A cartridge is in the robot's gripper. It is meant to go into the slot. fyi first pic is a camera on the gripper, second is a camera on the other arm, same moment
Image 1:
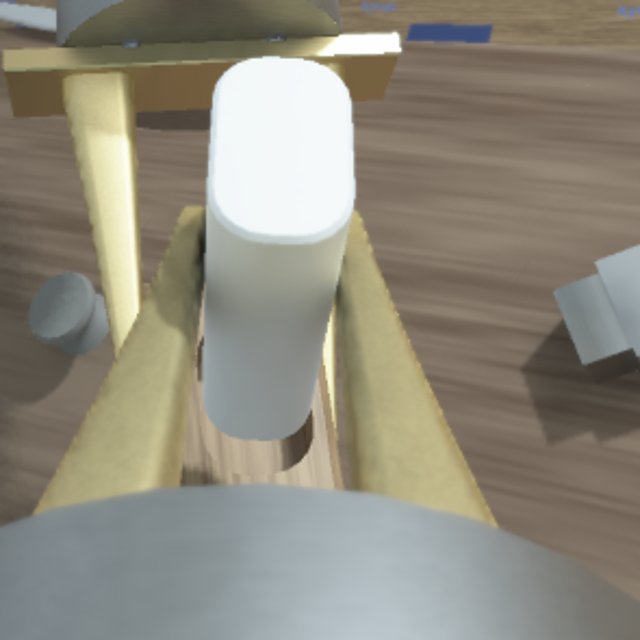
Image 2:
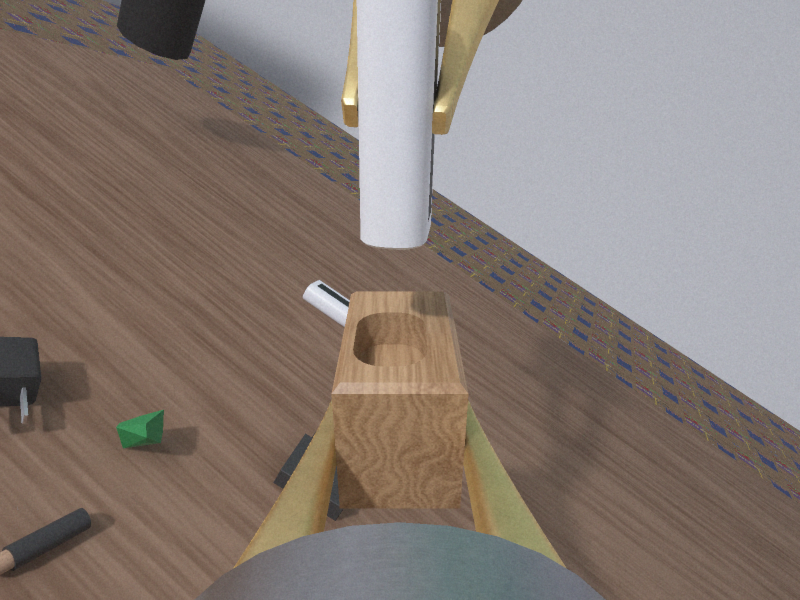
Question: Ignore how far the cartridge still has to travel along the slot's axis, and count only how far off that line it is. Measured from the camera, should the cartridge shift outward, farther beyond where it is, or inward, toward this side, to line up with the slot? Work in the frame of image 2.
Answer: Inward
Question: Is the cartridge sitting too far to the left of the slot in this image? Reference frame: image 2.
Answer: No
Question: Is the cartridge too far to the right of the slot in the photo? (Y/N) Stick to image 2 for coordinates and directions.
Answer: Y
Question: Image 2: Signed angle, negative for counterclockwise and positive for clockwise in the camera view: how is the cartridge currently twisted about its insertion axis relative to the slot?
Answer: 8°
